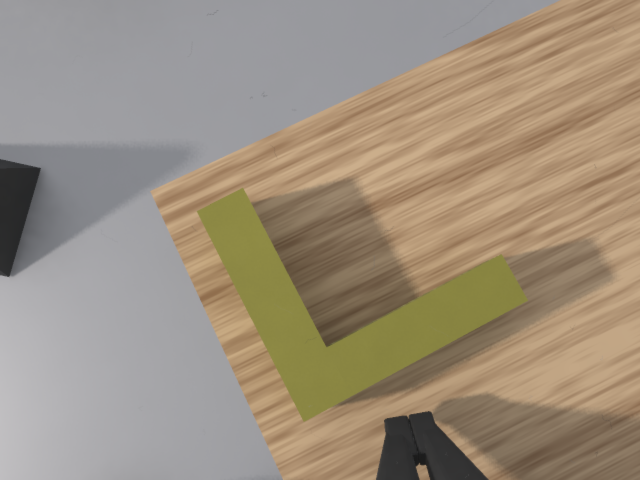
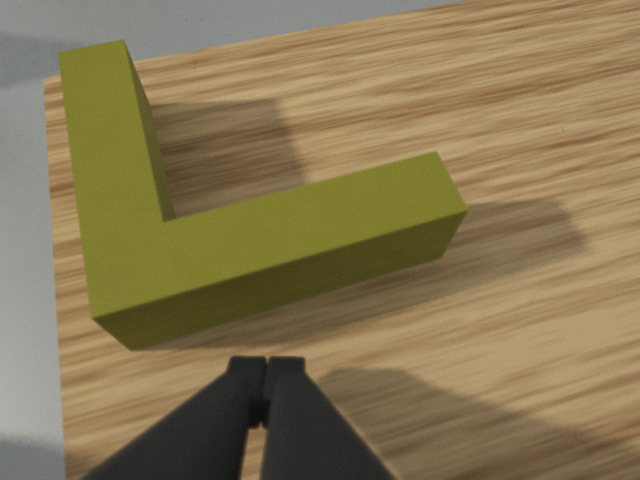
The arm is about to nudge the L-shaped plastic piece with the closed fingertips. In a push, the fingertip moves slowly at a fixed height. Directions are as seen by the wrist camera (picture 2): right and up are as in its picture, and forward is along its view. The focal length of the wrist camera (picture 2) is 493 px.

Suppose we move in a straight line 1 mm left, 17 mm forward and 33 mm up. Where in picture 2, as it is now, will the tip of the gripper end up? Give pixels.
[271, 238]

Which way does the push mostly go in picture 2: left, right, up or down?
up

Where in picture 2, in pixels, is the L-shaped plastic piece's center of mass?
[212, 211]

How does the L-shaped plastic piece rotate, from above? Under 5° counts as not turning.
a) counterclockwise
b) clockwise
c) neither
a

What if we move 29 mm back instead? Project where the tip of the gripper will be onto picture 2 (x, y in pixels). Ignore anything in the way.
[251, 410]

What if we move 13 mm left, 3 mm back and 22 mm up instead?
[213, 282]
